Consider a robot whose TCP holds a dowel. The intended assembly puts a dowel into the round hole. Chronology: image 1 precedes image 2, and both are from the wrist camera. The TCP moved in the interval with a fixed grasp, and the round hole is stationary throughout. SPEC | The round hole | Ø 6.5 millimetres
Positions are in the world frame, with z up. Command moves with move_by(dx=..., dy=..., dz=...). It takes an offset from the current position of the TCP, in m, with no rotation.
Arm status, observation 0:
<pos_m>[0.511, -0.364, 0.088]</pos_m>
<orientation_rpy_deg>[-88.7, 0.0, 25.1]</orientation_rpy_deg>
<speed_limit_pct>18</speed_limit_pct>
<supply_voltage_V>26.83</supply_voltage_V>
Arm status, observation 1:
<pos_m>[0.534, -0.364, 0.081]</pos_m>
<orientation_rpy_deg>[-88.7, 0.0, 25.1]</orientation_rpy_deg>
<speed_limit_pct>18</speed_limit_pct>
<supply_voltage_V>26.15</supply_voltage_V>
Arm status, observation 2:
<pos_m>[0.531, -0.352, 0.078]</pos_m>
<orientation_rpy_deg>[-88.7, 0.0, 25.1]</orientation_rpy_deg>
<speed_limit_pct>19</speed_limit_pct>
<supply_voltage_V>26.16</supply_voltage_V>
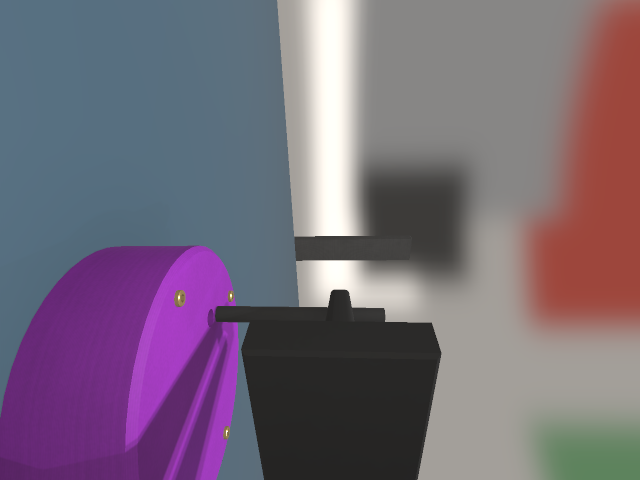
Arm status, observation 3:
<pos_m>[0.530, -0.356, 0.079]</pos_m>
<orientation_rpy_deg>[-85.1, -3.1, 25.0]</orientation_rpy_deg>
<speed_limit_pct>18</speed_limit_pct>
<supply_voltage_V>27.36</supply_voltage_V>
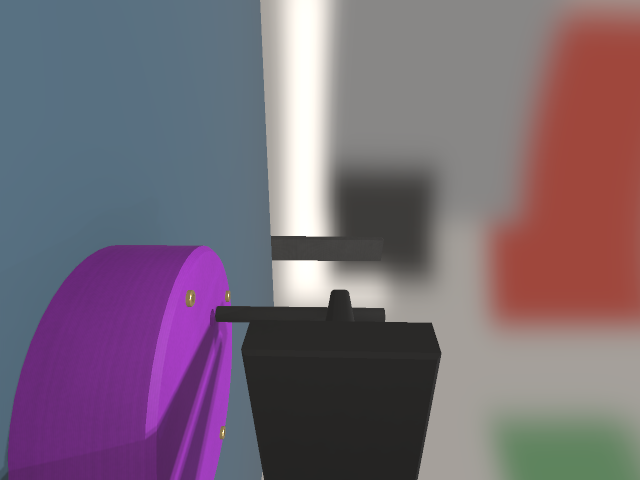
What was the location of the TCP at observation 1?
[0.534, -0.364, 0.081]

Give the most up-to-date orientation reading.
[-85.1, -3.1, 25.0]

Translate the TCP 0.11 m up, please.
move_by(dx=0.000, dy=0.000, dz=0.110)
